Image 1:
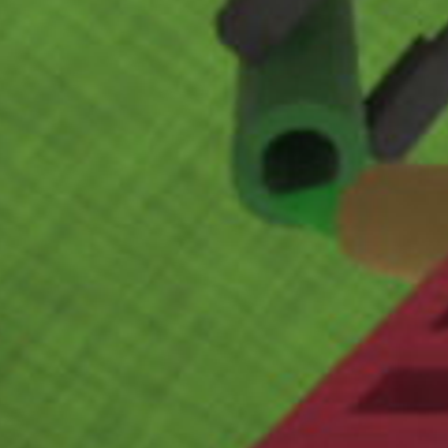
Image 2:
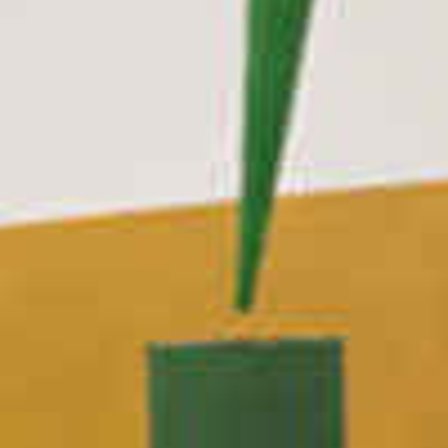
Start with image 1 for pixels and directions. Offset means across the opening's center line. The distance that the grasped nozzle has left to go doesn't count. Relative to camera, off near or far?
Far
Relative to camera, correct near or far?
Near
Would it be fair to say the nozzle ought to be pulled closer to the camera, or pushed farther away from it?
pulled
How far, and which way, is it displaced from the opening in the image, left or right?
3 mm left
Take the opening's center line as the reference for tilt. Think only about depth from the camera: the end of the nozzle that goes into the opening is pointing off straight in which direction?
Away from the camera
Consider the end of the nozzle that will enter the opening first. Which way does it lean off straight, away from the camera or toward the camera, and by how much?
Away from the camera, 28.5°
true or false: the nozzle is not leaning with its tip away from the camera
false
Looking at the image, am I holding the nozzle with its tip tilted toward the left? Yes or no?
Yes
